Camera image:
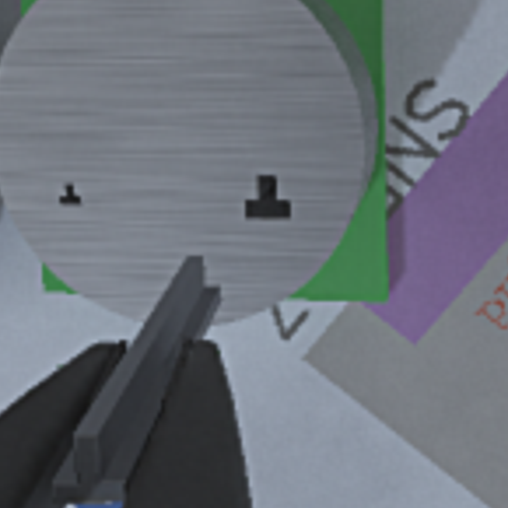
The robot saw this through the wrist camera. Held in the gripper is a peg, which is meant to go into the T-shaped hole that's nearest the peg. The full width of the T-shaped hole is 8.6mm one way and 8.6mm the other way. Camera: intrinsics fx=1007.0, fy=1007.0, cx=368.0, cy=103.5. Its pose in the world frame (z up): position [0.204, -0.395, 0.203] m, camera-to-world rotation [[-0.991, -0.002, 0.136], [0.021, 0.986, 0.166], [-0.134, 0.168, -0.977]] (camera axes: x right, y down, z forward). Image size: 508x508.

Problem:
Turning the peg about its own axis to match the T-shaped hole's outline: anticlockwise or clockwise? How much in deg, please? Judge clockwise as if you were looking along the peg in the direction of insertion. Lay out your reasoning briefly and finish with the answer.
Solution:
Across its tip, its midline runs from (173, 278) to (220, 277)
Matched to the T-shaped hole, that would run from (173, 277) to (220, 277)
So it's rolled about 0°
Answer: 0 degrees
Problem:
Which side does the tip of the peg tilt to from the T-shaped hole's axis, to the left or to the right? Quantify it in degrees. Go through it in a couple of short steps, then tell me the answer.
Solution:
Tip at (197, 277)
50 mm back along its center line: (112, 427)
If it were straight, that would be at (60, 429)
The difference has a component of 50.2 px to the right
At about 8.69 px/mm, that's 50.2 / 8.69 = 5.8 mm
Its back end leans asin(5.8 / 50) = 7° that way, so its tip points to the left
Answer: 7 degrees left
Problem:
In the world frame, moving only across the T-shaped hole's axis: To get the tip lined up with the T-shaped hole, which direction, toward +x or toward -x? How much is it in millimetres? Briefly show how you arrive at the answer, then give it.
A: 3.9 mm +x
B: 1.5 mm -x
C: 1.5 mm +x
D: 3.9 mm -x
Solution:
Move to the right ≈ 3.8 mm, along [-1.00, 0.02, 0.00]
Move toward the bottom of the picture ≈ -4.8 mm, along [0.02, 1.00, 0.00]
x: 3.8 × -1.0 + -4.8 × 0.02 = -3.9 mm
Answer: D
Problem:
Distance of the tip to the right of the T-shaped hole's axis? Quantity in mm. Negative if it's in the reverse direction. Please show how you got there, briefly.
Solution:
Tip at (197, 277), T-shaped hole at (267, 196)
Gap along the axis ≈ 32.0 mm
Pushed straight in, it lands at (247, 220)
Its miss has a component of 19.7 px to the left
Scale that way ≈ 5.16 px/mm
Offset = 19.7 / 5.16 = 3.8 mm
Answer: -3.8
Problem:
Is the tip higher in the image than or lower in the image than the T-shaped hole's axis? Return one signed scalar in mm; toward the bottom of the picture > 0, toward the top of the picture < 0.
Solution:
4.8
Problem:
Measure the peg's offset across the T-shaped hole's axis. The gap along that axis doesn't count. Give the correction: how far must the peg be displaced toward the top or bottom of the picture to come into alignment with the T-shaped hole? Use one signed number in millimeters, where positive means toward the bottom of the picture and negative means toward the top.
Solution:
-4.8 mm
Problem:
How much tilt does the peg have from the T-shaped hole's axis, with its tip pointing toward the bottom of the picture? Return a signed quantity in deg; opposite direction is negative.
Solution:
1
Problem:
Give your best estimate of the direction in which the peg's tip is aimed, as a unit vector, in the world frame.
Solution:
[0.12, 0.01, -0.99]
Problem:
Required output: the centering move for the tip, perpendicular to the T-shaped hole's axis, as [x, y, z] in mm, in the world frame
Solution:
[-3.9, -4.8, 0.0]
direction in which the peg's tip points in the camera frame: [0.02, -0.16, 0.99]
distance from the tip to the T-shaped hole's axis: 6.2 mm
